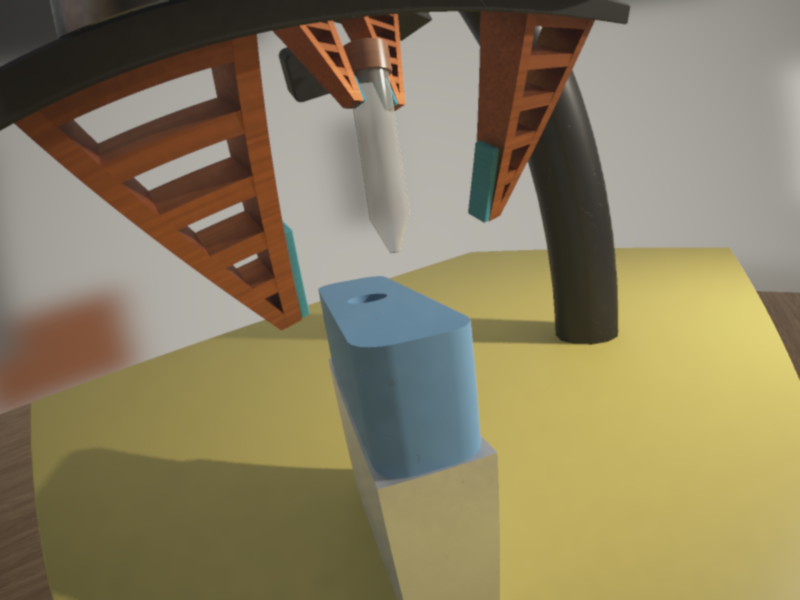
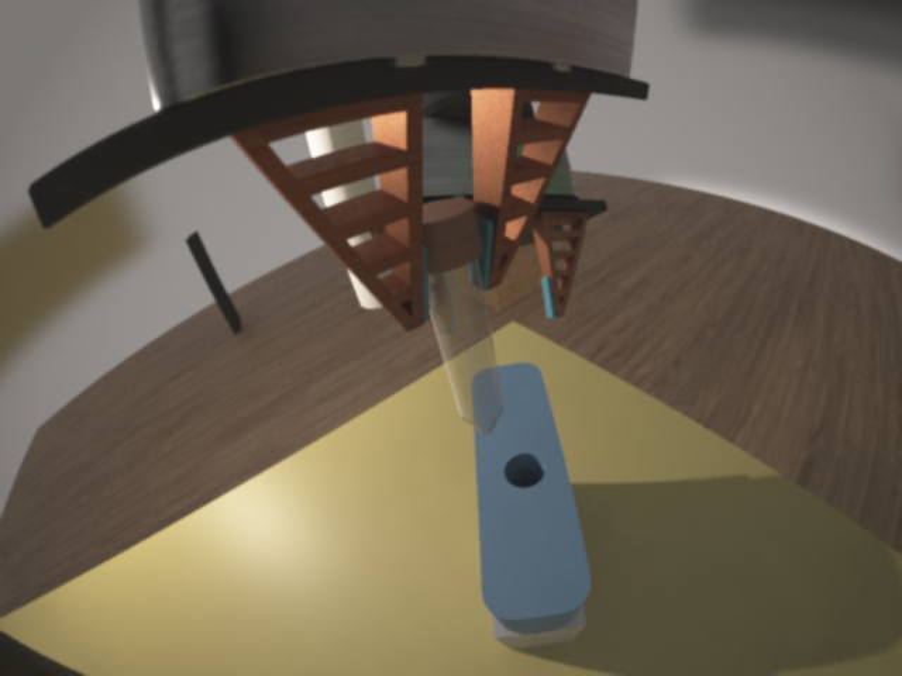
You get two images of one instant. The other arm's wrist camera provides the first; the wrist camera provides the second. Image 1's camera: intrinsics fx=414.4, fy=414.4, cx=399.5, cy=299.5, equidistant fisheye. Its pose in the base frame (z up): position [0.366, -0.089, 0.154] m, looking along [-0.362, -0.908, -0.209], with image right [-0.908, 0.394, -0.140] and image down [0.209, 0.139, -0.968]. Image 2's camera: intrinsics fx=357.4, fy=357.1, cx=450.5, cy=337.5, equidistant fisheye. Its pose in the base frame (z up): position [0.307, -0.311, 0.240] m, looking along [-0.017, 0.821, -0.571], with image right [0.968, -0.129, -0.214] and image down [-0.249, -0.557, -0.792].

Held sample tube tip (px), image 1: [394, 252]
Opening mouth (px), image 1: [367, 298]
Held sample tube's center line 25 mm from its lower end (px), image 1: [384, 184]
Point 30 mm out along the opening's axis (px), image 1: [355, 221]
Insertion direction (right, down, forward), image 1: [0.14, 0.97, 0.21]
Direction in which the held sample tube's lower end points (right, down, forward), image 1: [0.15, 0.97, 0.20]
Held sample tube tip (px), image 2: [486, 431]
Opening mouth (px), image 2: [524, 470]
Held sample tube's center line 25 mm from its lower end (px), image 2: [475, 382]
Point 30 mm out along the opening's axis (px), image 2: [518, 420]
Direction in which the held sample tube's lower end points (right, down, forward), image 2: [0.21, 0.79, 0.58]
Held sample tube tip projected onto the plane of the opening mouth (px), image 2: [492, 457]
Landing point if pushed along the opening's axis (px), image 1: [401, 296]
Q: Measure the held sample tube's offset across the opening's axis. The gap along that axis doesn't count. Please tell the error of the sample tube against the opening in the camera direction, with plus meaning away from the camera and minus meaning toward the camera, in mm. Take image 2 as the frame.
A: +8.8 mm
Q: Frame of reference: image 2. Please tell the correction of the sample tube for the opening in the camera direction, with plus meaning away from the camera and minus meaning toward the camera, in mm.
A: -8.8 mm
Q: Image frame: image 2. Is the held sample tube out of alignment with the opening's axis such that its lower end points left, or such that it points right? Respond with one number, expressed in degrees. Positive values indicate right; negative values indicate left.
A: -0.3
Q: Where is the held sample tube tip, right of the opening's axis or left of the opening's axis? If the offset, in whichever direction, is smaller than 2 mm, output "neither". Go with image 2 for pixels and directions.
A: Left
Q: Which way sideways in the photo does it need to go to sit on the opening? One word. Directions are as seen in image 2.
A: right
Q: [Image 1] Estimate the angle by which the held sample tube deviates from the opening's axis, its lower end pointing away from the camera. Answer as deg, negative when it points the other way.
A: -0.3
